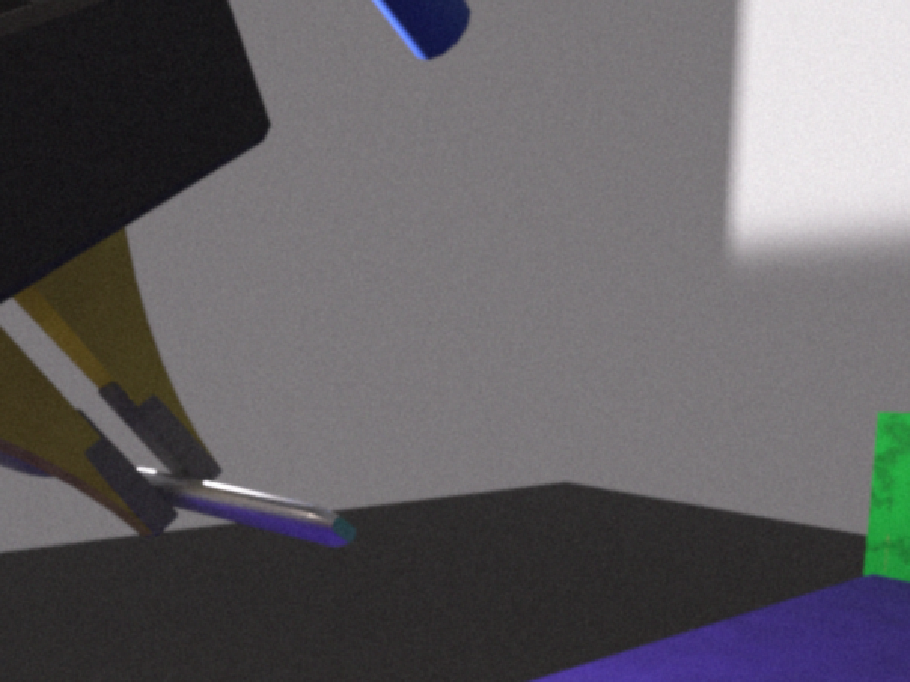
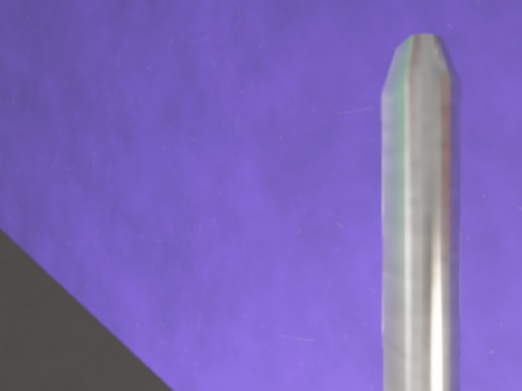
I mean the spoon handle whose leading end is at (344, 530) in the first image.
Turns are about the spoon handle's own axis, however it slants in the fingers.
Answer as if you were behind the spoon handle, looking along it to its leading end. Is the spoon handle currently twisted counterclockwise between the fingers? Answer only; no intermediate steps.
No

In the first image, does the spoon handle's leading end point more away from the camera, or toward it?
Toward
